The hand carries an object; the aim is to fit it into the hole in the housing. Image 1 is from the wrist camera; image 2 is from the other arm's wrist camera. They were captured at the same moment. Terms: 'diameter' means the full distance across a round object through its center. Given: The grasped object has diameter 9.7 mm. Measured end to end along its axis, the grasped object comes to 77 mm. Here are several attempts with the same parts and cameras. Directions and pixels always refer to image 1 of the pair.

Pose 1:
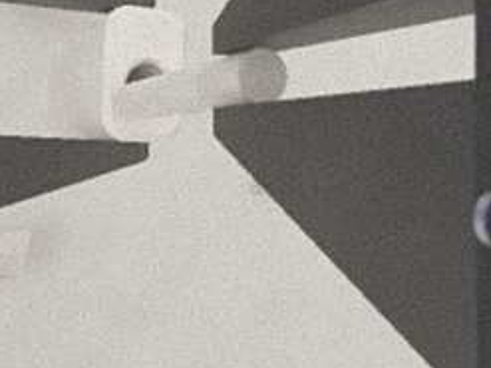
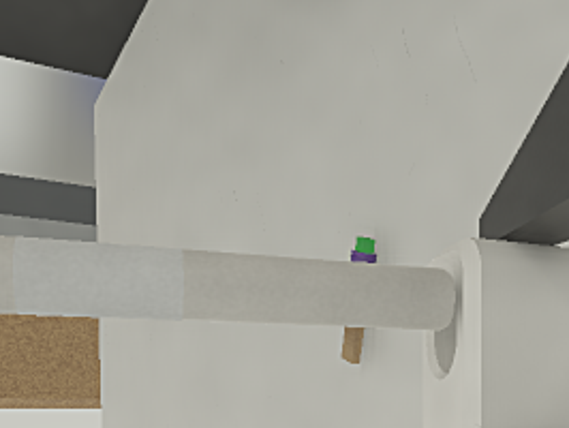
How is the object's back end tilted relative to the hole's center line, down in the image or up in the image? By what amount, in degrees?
0 deg
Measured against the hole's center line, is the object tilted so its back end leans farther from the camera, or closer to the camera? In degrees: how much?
0 deg
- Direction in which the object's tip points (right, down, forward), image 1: [-0.43, 0.02, 0.90]

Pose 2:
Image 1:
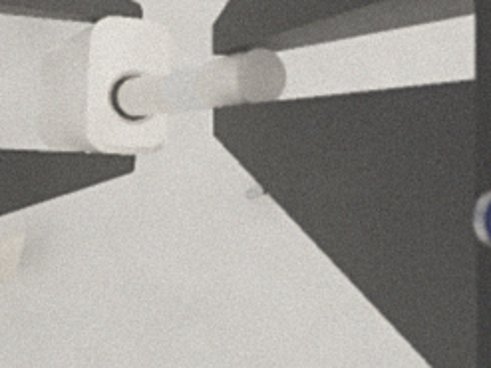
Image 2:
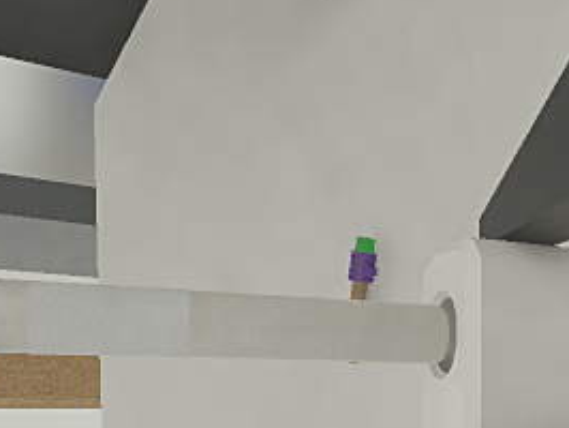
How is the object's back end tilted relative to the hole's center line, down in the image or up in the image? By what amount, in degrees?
0 deg
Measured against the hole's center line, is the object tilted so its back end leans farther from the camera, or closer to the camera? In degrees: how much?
0 deg
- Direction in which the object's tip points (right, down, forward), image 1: [-0.41, 0.00, 0.91]

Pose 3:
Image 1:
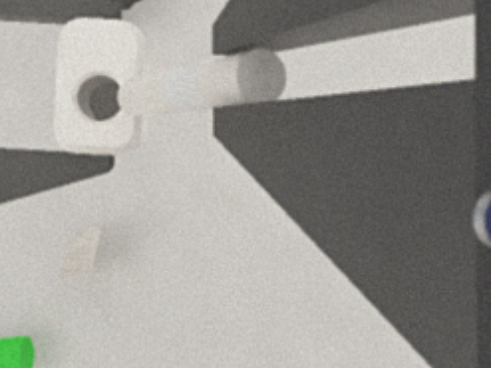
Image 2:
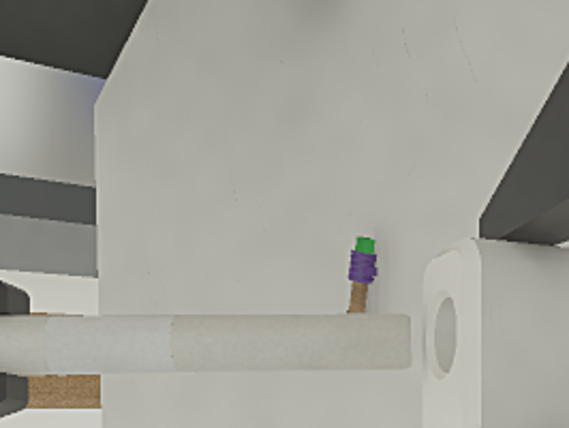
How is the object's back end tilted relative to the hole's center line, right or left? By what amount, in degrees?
Right, 19 deg
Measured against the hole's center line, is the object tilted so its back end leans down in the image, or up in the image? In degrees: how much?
0 deg
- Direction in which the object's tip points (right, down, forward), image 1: [-0.41, 0.00, 0.91]
